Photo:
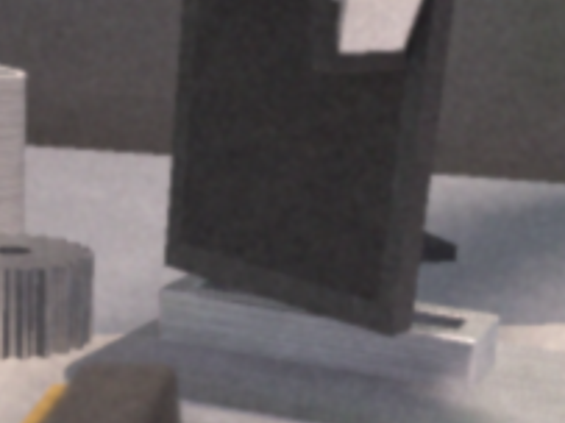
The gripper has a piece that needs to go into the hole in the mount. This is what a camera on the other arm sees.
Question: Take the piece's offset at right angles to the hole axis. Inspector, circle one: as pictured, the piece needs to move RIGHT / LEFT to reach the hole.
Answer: Right
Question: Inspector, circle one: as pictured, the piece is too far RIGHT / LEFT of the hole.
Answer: Left
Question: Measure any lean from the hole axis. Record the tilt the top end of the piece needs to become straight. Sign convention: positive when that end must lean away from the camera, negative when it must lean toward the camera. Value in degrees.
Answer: 2°
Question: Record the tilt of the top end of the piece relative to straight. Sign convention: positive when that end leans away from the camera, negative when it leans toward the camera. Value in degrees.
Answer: -2°
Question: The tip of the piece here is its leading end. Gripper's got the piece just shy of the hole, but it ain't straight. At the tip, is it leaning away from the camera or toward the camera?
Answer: Away
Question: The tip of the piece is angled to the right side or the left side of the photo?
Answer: It is angled to the left side.
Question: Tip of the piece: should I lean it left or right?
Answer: Right.
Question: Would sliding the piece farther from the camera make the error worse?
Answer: No
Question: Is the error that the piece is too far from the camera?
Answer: No
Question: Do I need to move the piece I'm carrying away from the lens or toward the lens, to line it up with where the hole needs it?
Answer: I need to move it away from the lens.
